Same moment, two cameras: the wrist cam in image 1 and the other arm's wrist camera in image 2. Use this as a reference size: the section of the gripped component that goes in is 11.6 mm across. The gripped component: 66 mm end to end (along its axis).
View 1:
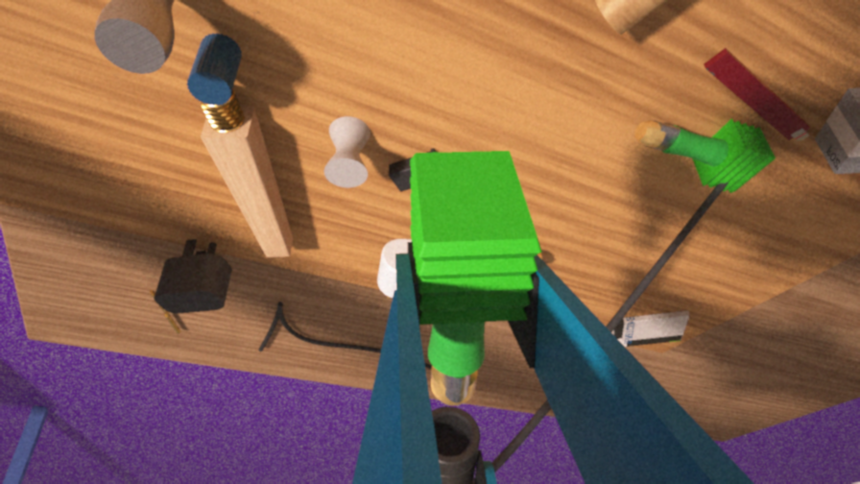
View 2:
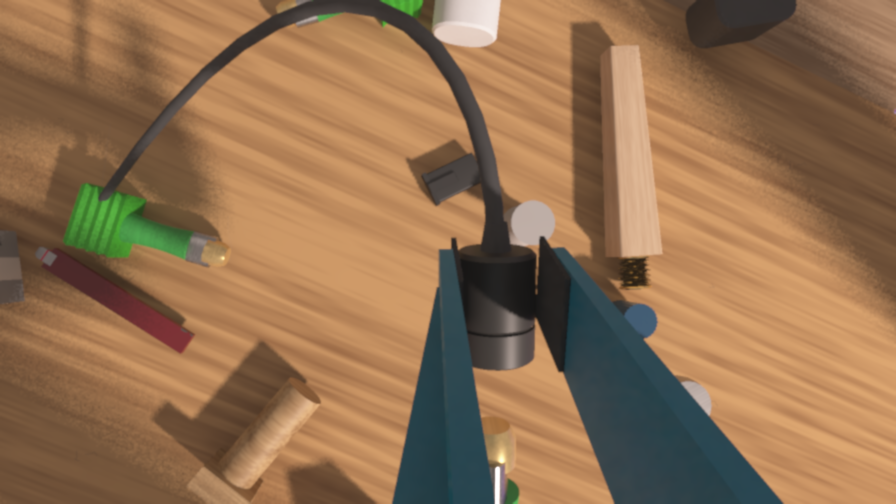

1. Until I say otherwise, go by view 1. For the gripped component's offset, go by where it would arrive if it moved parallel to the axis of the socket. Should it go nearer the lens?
Yes
